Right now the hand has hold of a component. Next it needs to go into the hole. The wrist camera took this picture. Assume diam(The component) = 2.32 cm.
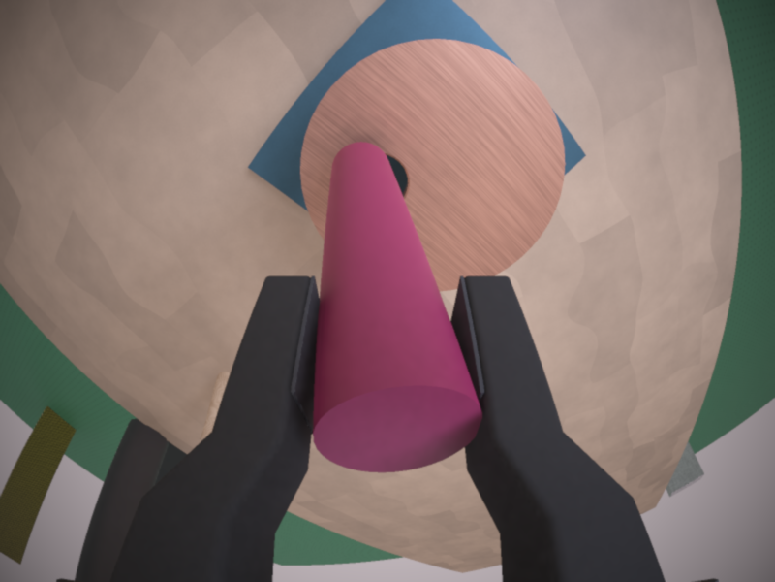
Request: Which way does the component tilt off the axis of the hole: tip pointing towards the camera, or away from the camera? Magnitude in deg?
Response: 1.0° towards
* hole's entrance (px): x=377, y=183
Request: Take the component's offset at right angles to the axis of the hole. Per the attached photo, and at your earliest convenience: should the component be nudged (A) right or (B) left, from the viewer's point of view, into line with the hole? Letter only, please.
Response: A
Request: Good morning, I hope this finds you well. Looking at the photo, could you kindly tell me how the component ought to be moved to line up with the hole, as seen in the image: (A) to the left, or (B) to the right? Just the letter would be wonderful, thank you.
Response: B
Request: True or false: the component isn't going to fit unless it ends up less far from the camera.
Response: False
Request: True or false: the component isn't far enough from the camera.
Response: True
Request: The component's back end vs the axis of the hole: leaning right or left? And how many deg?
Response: 5.0° right
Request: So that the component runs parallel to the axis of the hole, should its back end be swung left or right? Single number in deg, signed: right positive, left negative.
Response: -5.0
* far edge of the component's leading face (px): x=359, y=196
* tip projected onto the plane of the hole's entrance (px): x=362, y=159
